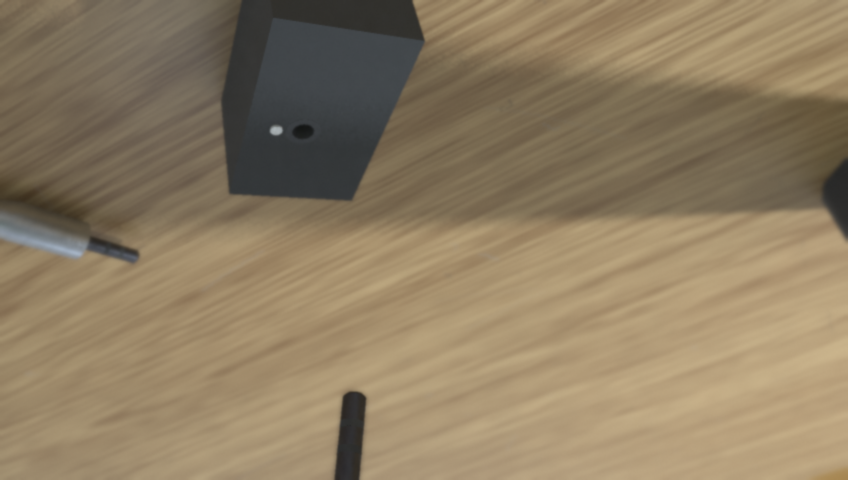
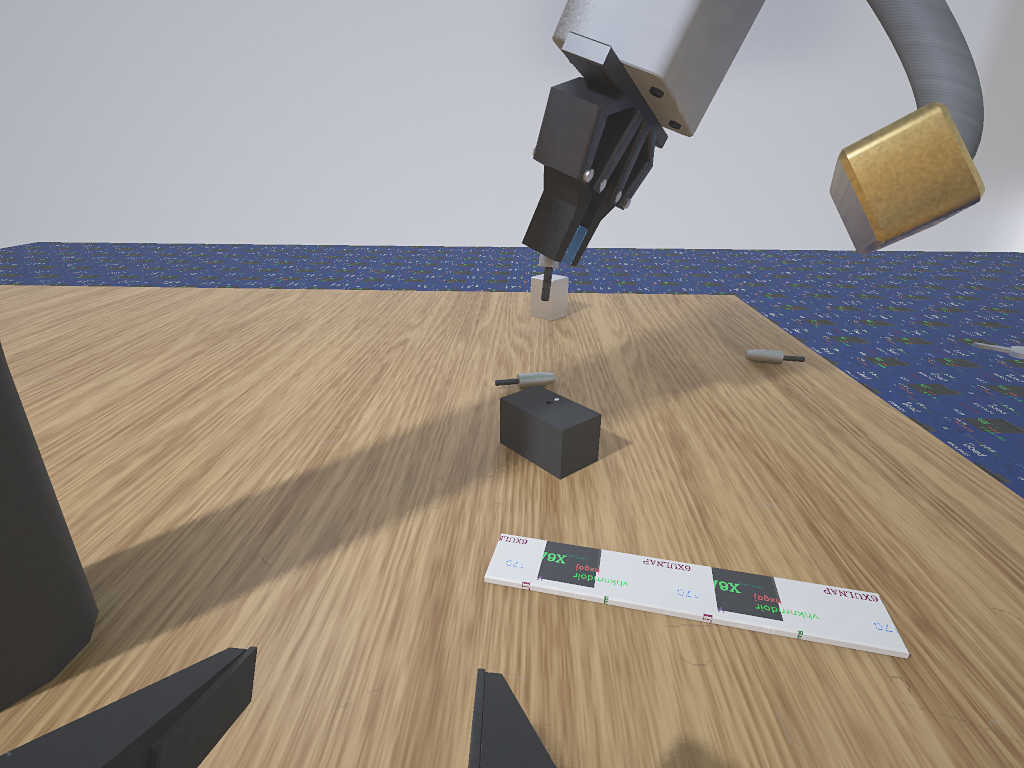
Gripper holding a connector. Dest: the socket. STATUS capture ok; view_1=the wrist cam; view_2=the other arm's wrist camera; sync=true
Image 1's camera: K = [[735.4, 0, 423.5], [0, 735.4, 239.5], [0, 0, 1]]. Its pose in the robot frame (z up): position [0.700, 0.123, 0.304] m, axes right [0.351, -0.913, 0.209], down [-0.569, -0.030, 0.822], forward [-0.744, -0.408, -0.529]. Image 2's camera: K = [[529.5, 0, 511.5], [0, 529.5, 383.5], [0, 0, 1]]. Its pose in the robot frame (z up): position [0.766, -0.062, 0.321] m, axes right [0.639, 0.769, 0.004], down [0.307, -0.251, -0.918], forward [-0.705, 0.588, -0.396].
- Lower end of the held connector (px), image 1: [354, 393]
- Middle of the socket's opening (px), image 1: [303, 131]
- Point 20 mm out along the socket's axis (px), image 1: [318, 225]
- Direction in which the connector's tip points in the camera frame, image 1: [0.04, -0.84, 0.54]
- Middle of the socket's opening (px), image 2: [549, 402]
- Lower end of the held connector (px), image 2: [544, 300]
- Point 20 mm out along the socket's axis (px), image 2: [550, 361]
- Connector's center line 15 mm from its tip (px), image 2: [549, 264]
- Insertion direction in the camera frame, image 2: [0.00, 0.92, 0.40]
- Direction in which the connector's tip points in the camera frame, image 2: [-0.12, 0.98, 0.18]
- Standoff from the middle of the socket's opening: 47 mm
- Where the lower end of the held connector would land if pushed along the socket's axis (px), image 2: [541, 402]
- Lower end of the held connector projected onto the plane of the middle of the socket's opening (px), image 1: [312, 143]
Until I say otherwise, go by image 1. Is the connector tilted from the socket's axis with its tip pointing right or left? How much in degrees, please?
Right, 14 degrees
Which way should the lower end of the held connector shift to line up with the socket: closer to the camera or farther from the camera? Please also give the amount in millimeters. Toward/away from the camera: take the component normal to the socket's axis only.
Closer, 3 mm
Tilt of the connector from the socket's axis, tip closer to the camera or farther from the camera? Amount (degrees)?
Closer, 1 degree
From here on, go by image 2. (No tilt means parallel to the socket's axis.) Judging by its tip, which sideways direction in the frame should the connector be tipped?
Right
